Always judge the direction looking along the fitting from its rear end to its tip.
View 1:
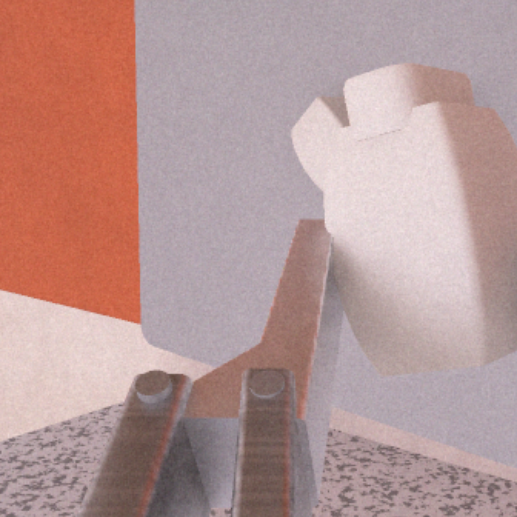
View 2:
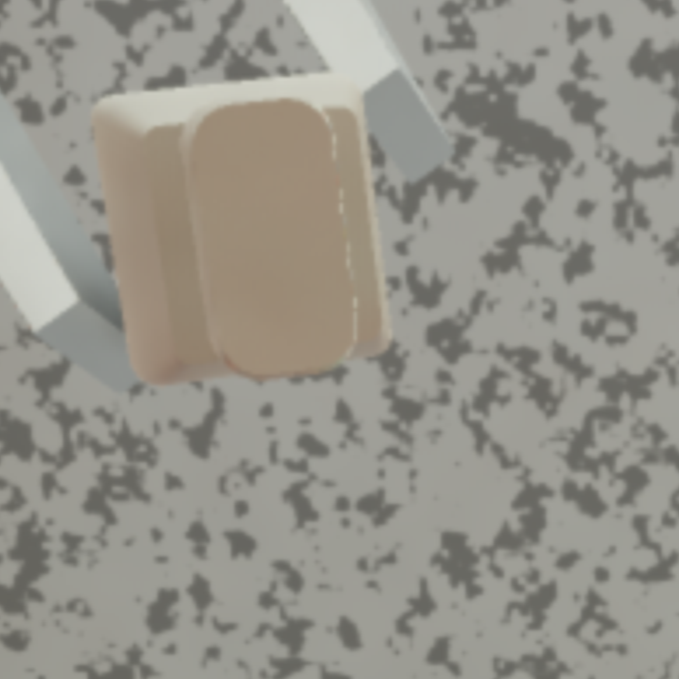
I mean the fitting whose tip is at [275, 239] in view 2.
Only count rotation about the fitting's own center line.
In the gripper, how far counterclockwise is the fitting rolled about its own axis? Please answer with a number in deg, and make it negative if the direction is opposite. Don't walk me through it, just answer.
29
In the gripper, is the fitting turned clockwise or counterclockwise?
Counterclockwise
